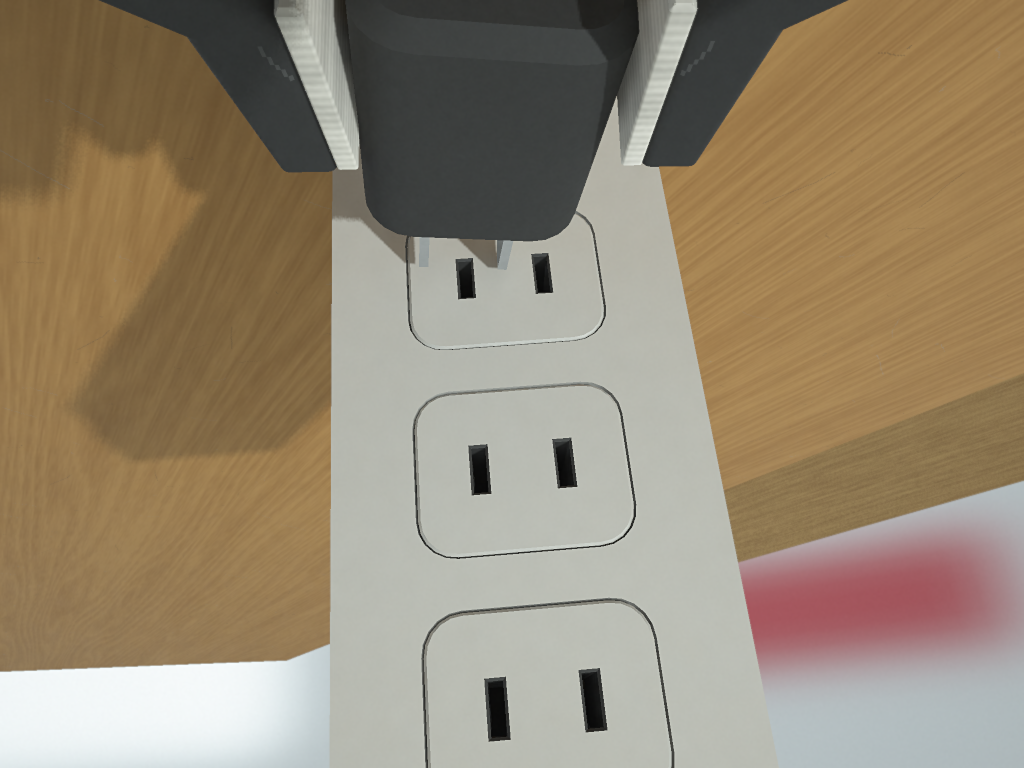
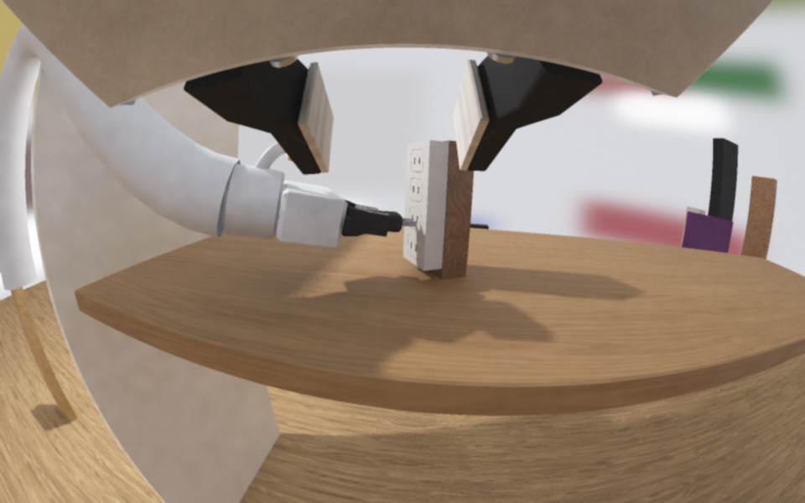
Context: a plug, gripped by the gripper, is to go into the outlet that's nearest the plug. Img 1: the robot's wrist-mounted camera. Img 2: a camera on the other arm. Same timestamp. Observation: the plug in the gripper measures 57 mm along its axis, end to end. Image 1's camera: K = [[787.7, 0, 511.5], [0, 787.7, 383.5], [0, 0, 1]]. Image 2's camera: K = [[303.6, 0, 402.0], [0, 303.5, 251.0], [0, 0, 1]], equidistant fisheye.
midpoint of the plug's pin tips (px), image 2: (415, 222)
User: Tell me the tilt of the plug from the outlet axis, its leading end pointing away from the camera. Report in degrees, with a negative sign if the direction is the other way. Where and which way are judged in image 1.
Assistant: 4
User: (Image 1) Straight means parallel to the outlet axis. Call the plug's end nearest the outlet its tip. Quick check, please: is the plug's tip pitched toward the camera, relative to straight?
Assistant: No
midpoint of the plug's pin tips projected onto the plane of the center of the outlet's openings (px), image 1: (463, 260)
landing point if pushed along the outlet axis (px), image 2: (417, 222)
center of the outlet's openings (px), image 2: (414, 218)
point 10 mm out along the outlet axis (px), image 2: (406, 218)
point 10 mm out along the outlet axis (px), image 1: (504, 241)
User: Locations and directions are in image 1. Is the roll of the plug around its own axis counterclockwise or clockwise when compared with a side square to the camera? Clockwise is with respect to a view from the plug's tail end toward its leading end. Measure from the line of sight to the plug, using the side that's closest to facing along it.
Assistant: counterclockwise
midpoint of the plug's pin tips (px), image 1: (462, 252)
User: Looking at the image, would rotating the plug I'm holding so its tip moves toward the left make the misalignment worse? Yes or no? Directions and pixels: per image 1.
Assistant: Yes
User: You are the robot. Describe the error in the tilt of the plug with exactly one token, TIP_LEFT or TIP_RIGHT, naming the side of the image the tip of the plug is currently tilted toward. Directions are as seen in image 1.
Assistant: TIP_LEFT
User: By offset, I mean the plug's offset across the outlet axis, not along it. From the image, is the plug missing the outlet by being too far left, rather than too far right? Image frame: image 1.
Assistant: Yes
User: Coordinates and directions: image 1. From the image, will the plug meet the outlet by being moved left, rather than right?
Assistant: No
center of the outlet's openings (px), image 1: (503, 275)
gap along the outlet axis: 2.4 mm
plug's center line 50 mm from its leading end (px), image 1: (491, 16)
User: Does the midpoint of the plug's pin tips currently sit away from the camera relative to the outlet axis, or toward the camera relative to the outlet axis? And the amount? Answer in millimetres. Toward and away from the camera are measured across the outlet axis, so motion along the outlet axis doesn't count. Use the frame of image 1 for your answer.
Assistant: away, 3.3 mm
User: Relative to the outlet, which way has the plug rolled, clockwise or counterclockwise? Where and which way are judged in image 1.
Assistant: clockwise
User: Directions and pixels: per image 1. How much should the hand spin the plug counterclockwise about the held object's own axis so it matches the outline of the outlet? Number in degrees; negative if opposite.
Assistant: 3
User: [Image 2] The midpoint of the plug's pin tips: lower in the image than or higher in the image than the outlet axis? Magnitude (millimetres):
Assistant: lower, 4.6 mm
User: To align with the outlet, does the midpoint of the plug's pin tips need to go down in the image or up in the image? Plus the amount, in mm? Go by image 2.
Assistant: up, 4.6 mm
